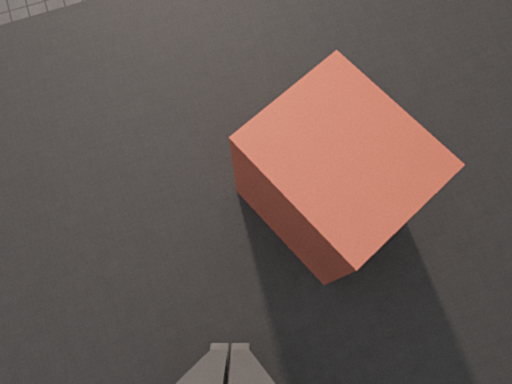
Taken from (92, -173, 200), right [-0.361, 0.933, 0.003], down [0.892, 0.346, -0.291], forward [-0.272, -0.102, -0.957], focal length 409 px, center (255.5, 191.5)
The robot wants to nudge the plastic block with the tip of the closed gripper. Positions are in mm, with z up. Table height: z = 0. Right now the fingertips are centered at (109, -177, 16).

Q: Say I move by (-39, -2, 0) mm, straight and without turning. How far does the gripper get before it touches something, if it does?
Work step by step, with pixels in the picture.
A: Path of the gripper's tip: (230, 350) to (260, 262)
Height above the table: 16 mm to 16 mm
Nothing is in the way.
Answer: All the way

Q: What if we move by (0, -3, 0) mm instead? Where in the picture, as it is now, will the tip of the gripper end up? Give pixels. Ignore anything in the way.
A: (224, 347)

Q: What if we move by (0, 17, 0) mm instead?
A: (268, 365)

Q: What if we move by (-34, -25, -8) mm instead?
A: (210, 256)
